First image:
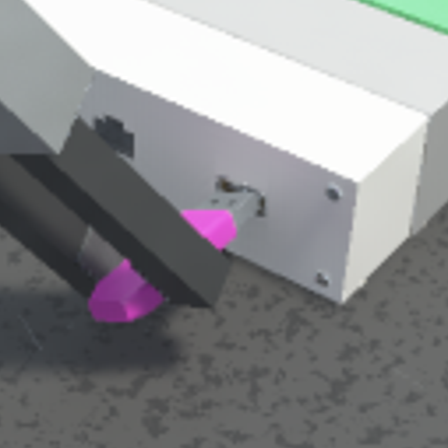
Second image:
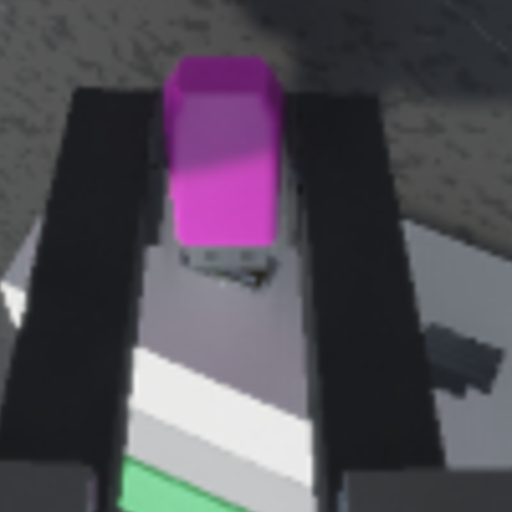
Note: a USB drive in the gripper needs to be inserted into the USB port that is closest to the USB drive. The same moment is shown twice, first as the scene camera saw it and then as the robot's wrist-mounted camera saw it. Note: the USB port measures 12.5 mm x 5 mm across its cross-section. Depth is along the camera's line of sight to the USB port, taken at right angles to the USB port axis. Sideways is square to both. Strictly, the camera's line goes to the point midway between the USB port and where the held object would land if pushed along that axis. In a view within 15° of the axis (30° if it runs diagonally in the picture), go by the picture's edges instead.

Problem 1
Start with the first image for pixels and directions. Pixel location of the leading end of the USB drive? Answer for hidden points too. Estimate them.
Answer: [238, 199]
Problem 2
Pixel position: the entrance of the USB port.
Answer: [241, 196]
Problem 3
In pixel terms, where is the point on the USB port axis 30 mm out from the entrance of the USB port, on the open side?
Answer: [170, 258]
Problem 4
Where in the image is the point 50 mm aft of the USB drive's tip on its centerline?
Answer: [118, 302]
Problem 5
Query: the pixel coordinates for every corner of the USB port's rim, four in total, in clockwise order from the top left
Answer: [220, 177], [264, 197], [263, 214], [219, 194]
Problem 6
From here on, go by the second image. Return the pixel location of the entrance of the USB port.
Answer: [228, 261]
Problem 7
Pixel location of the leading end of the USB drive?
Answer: [228, 256]
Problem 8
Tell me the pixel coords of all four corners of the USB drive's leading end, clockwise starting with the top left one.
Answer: [190, 242], [268, 243], [268, 270], [189, 269]
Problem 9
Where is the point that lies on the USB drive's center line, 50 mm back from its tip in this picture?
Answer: [223, 91]
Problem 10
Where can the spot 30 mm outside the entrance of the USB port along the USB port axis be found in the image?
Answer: [231, 169]
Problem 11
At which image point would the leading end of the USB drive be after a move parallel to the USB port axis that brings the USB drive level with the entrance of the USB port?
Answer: [228, 260]
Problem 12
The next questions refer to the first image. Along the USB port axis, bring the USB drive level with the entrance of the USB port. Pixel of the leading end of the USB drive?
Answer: [241, 196]
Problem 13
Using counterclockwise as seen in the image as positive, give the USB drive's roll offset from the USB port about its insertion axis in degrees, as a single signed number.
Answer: 24.3
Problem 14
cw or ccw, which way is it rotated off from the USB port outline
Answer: ccw
